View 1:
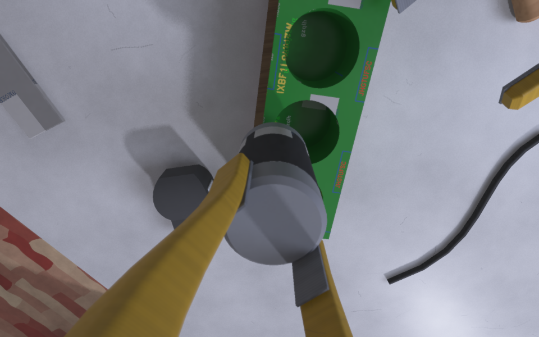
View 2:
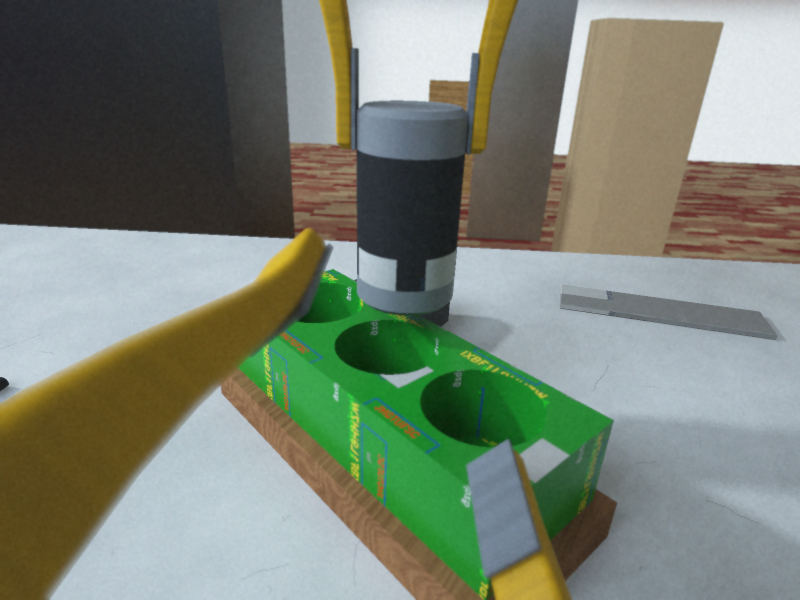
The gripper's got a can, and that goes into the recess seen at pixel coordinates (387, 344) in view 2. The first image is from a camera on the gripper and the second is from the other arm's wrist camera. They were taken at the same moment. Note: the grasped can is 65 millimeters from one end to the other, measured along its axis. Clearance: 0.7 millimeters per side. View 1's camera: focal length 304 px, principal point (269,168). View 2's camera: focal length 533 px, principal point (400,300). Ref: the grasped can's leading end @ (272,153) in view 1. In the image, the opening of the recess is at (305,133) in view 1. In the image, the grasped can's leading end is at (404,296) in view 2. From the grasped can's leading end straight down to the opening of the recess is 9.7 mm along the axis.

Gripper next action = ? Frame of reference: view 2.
Move the can 5.3 mm to the left and 18.3 mm nearer to the camera. Then slide it straight in.
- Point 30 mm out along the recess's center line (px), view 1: (312,153)
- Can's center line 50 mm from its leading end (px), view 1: (273,203)
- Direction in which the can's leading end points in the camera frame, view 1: [0.01, -0.40, 0.92]
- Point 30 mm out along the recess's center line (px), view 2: (390,262)
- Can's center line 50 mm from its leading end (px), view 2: (410,155)
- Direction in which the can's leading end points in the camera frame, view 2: [-0.03, 0.90, 0.44]
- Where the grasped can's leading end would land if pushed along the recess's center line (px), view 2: (403,319)
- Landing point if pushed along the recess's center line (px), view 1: (272,147)
